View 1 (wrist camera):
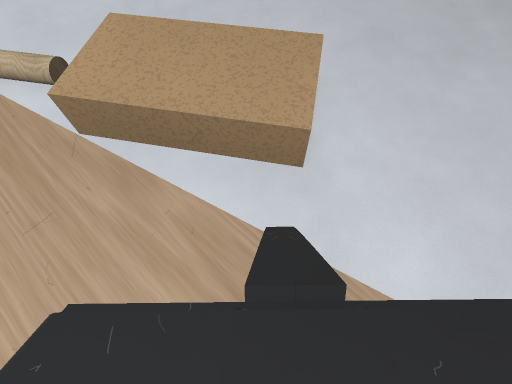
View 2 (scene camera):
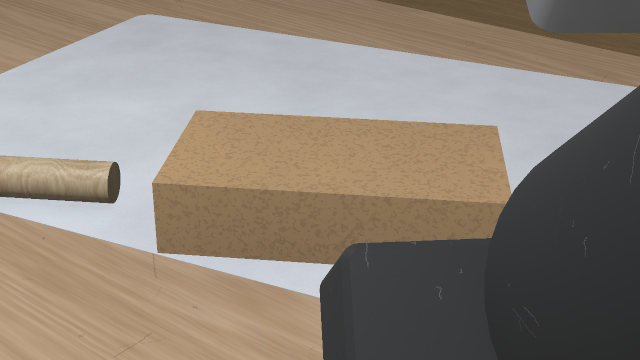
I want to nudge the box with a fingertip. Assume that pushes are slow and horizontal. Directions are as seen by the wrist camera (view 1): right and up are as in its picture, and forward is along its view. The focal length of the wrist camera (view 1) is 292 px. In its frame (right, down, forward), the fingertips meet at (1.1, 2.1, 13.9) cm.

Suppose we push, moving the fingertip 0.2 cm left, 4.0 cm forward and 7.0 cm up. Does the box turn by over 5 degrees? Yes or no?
Yes

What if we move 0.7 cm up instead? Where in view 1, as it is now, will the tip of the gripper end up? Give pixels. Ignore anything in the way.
(279, 220)
